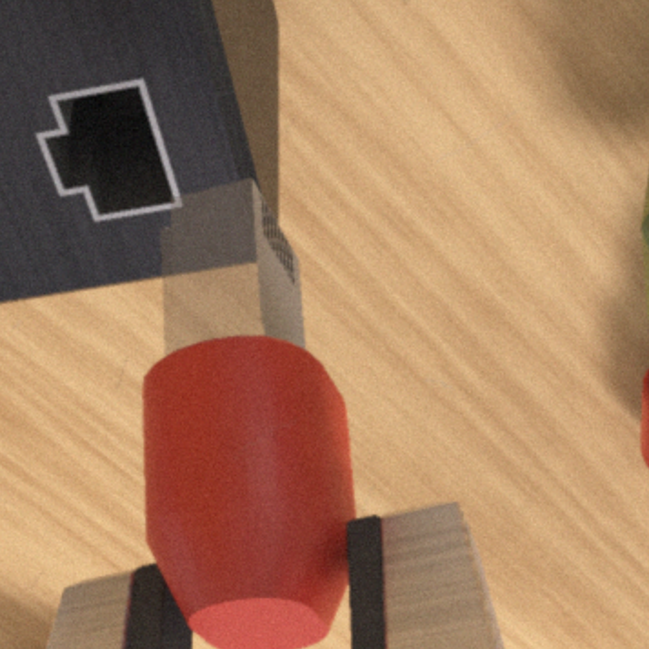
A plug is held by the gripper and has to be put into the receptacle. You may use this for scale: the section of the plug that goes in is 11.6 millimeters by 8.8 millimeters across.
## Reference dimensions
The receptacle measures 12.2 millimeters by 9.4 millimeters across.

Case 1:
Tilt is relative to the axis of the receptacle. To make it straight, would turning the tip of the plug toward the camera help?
No
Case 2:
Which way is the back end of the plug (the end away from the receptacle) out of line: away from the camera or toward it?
Away from the camera
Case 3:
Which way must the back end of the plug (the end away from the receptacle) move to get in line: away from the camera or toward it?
Toward it
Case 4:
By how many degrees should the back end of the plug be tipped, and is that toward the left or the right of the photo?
5°, toward the left.
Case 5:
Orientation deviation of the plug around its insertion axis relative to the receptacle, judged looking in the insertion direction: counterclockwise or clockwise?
counterclockwise
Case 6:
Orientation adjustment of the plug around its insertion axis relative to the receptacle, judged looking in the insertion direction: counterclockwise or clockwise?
clockwise
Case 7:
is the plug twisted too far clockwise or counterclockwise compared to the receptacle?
counterclockwise
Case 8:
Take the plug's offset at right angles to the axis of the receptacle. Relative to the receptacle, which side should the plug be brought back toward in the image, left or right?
Left
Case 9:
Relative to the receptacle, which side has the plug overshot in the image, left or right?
Right
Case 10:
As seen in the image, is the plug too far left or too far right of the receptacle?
Too far right
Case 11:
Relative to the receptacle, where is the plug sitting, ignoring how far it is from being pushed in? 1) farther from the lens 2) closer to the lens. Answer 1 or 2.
2
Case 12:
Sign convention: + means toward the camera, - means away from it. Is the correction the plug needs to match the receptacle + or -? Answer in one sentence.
The correction is -.
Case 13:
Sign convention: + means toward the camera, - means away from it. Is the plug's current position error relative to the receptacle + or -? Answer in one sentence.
The error is +.
